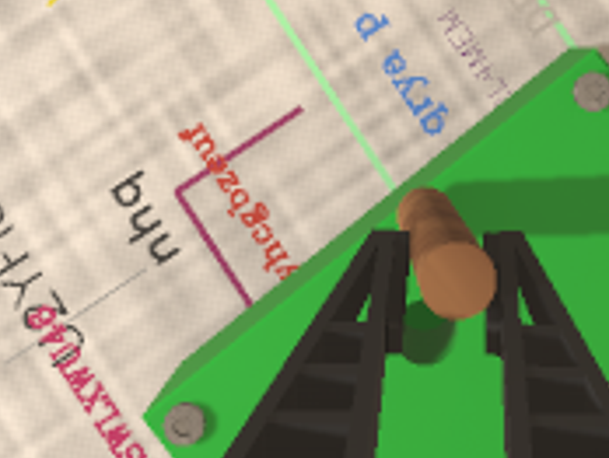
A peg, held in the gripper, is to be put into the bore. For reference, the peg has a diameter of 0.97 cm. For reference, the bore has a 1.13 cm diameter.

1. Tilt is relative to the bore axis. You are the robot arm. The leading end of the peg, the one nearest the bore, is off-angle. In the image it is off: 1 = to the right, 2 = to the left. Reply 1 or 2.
2
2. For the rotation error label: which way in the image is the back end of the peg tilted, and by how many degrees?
Right, 3.8°
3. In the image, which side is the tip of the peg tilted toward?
Left
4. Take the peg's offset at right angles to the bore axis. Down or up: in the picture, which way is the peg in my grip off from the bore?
up
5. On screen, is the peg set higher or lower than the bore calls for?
higher
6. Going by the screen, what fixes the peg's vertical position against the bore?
Bring it lower
